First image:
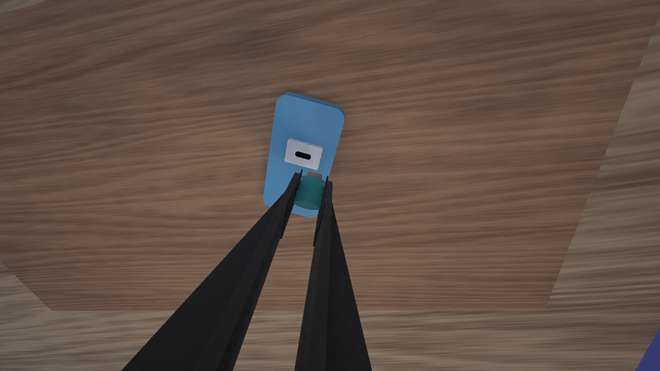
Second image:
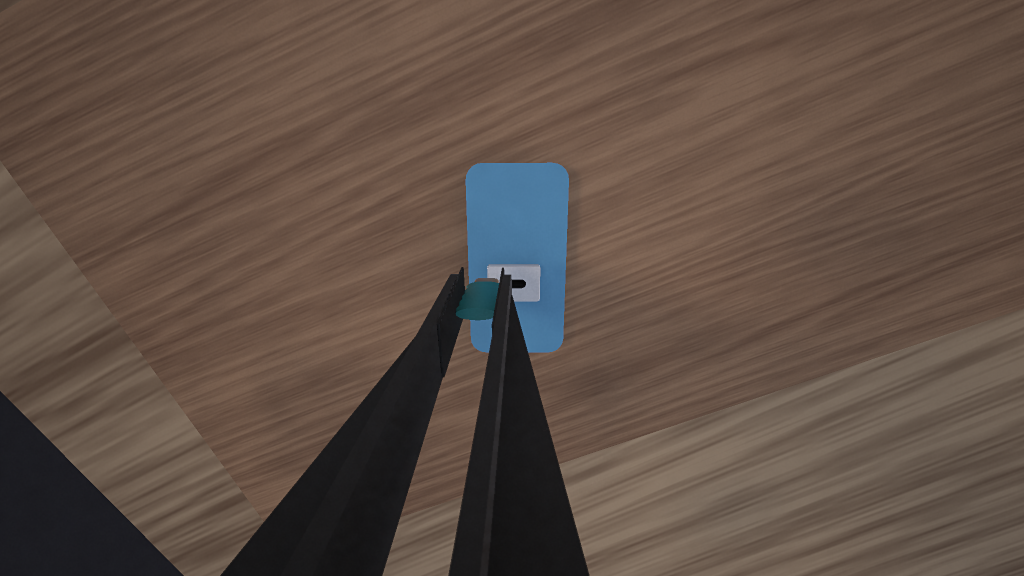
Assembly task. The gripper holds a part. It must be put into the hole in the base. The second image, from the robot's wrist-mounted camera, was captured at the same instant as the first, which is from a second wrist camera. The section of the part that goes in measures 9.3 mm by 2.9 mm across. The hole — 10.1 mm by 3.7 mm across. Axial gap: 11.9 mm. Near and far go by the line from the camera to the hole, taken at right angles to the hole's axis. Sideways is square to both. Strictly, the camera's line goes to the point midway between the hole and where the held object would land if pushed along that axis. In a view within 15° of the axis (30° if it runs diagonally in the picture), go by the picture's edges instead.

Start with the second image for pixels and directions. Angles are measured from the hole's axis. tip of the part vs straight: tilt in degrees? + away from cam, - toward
-2.2°
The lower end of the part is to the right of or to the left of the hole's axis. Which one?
left
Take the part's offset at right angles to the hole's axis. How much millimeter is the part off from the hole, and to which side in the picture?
10.5 mm to the left
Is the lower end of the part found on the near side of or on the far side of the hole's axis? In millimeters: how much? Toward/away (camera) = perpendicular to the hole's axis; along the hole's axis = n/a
near side, 2.9 mm
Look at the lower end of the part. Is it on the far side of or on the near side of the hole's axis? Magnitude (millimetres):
near side, 2.9 mm
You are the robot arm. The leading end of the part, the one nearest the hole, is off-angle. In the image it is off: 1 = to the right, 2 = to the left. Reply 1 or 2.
1
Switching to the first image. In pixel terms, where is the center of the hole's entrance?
(303, 155)
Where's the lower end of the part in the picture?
(314, 174)
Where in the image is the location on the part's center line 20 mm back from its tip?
(310, 192)
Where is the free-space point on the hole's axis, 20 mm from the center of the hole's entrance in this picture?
(296, 170)
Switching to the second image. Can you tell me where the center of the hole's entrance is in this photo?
(513, 283)
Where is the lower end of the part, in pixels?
(487, 281)
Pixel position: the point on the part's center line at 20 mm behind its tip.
(481, 299)
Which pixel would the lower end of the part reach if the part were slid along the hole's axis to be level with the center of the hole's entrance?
(489, 273)
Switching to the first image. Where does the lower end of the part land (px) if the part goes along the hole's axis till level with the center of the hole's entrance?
(317, 165)
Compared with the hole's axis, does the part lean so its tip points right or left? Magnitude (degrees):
left, 1.5 degrees
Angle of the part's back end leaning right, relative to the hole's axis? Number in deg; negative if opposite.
1.5
